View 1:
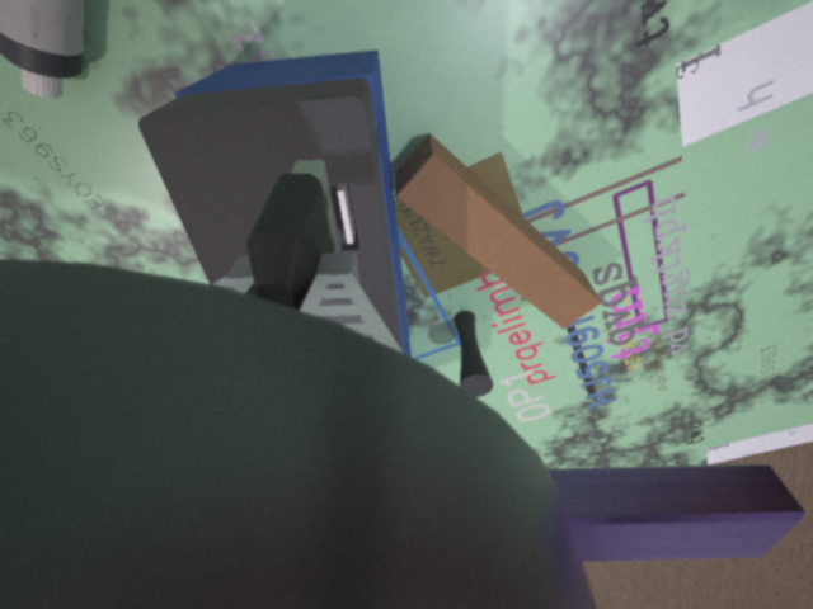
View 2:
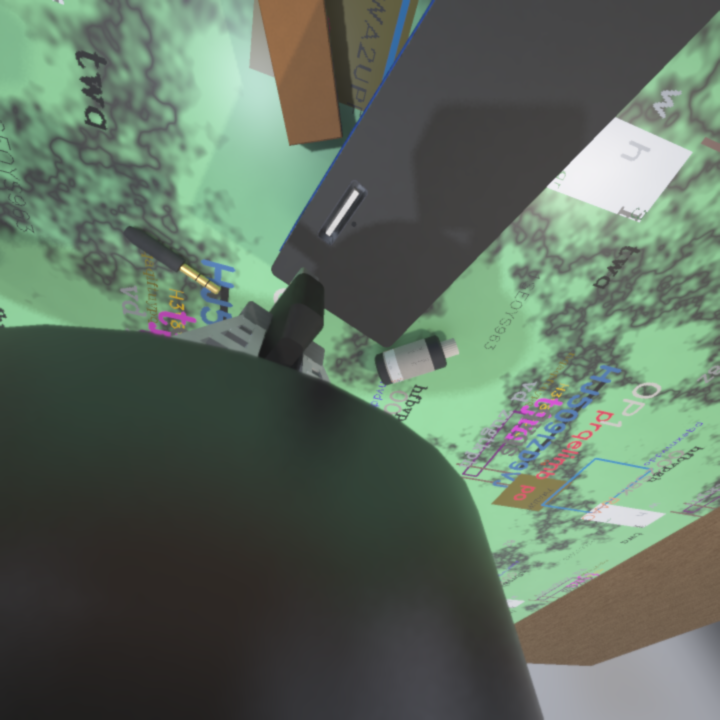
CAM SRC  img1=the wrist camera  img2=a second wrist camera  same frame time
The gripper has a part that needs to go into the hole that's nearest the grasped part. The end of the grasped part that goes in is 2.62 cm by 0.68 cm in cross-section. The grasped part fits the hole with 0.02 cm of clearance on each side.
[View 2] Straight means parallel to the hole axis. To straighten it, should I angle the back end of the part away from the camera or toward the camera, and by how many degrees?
Away from the camera, 4 degrees

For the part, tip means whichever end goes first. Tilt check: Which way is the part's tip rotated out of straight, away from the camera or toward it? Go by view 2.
The tip is rotated 4° away from the camera.

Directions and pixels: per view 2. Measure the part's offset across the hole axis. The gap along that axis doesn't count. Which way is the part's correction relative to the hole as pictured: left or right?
Right

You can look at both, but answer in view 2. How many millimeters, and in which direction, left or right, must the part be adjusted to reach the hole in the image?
10.9 mm, right

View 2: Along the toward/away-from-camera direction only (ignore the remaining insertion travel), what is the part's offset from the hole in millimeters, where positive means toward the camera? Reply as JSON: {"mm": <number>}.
{"mm": -22.5}

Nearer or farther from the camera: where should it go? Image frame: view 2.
nearer

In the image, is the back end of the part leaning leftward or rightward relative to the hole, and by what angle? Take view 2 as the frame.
Rightward, 2°

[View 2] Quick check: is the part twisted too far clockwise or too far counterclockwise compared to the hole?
clockwise

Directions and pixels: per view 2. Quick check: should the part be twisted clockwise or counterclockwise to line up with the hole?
counterclockwise
